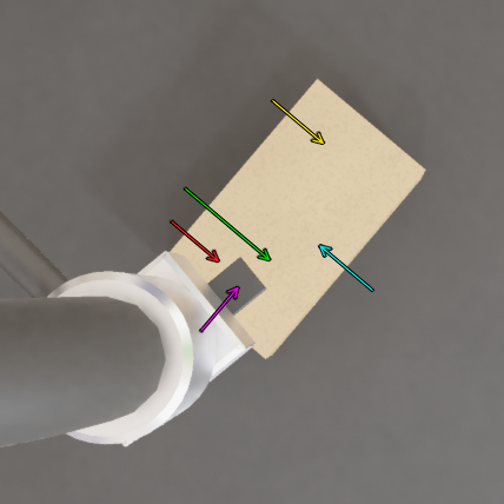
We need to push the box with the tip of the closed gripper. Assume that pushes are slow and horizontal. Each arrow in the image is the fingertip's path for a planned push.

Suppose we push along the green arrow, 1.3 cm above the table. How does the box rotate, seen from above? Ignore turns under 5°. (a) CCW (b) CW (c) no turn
a
